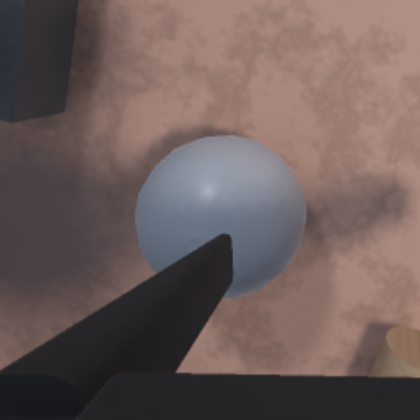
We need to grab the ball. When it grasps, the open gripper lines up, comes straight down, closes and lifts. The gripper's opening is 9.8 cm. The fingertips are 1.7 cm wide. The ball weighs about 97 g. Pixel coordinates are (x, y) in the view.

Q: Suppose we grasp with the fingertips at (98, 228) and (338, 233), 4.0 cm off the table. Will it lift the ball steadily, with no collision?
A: Yes
